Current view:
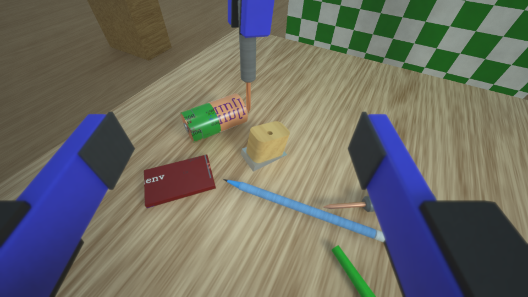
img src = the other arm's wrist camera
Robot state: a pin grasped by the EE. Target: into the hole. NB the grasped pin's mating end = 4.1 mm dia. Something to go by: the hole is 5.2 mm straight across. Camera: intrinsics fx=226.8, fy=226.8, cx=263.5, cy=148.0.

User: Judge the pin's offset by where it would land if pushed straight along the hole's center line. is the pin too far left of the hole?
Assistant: yes

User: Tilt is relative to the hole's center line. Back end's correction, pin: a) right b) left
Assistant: a

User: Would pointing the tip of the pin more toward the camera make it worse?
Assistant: No

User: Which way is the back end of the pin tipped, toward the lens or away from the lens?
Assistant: Toward the lens

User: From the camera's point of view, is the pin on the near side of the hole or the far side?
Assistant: The far side.
